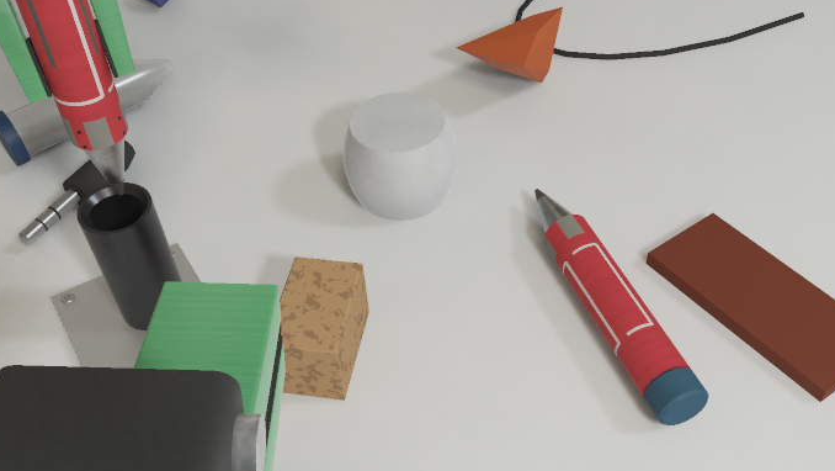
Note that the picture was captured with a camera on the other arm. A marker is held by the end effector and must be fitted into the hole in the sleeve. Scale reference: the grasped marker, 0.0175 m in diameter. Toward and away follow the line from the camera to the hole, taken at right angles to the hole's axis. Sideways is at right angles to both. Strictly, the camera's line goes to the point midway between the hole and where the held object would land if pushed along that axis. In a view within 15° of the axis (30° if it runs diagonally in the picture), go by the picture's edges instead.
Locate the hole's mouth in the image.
(114, 207)
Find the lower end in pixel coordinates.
(121, 193)
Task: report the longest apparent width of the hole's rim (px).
56 px
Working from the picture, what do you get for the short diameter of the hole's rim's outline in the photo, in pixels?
35 px
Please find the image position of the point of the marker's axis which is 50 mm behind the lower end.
(73, 60)
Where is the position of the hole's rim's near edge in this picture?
(121, 224)
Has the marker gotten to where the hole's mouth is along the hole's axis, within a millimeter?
no
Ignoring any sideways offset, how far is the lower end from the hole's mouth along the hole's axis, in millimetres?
5.0 mm
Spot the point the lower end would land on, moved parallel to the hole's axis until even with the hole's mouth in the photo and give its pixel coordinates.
(125, 204)
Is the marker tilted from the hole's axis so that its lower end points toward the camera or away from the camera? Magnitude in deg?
away, 1°
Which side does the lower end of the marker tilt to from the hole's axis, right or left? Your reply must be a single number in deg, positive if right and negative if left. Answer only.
-2
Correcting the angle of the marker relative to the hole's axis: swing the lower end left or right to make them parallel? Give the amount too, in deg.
right, 2°
